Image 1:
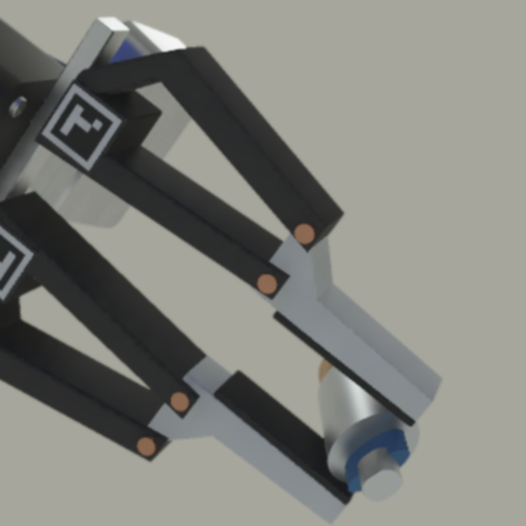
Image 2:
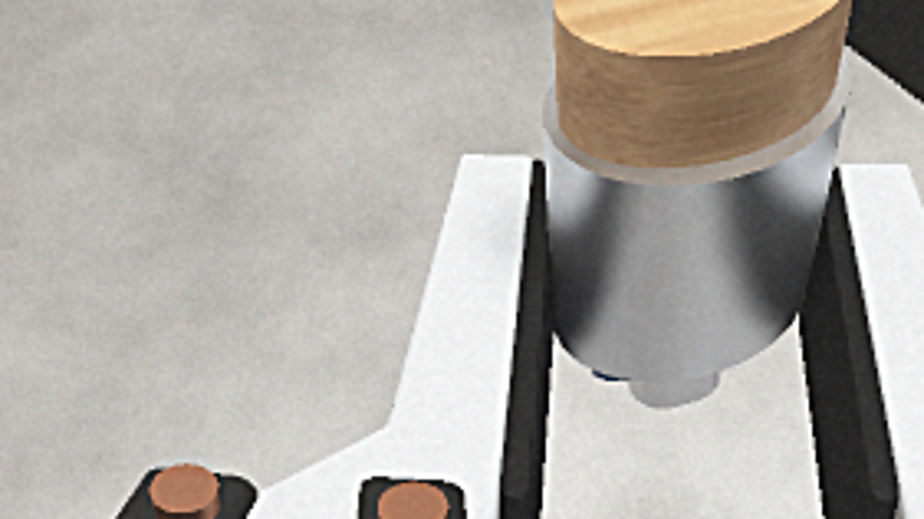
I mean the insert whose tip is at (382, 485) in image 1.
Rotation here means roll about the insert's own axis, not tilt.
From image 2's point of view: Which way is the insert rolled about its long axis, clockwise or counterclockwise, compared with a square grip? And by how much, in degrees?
18° counterclockwise
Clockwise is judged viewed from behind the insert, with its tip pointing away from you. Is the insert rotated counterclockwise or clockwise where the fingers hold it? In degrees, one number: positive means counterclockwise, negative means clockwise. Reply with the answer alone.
18
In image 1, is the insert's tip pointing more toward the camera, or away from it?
toward
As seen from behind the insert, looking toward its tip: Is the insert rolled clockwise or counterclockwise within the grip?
counterclockwise
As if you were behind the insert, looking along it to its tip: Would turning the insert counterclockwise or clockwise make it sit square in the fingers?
clockwise
